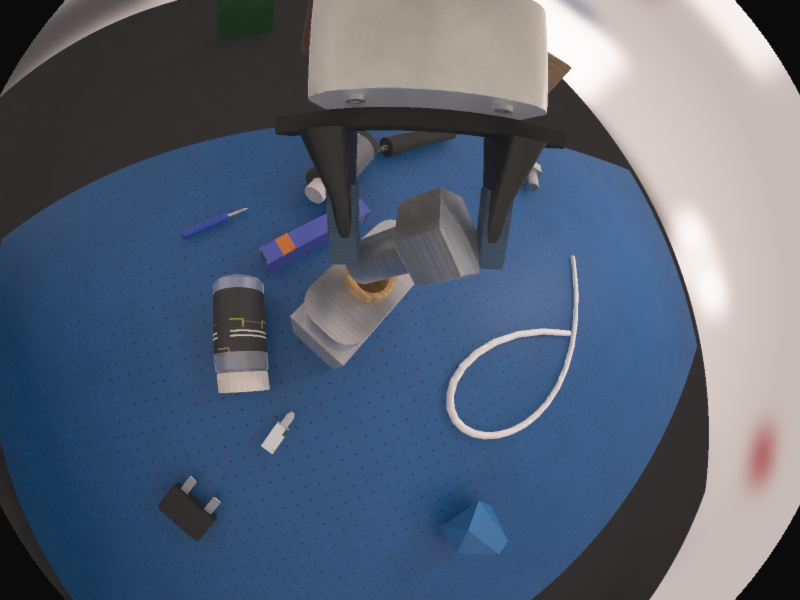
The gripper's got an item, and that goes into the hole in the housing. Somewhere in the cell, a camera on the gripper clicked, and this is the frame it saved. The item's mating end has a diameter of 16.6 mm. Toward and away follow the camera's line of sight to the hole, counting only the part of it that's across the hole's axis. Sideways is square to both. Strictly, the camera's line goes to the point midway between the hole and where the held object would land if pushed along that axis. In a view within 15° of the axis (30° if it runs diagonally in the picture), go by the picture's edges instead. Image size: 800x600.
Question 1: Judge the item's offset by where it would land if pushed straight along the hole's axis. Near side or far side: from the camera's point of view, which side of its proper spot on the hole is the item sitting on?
Near side
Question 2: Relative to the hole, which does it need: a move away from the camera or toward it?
away
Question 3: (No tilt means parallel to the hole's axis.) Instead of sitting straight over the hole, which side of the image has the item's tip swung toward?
Left
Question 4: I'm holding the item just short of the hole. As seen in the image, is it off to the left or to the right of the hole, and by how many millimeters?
To the left, 7.6 mm
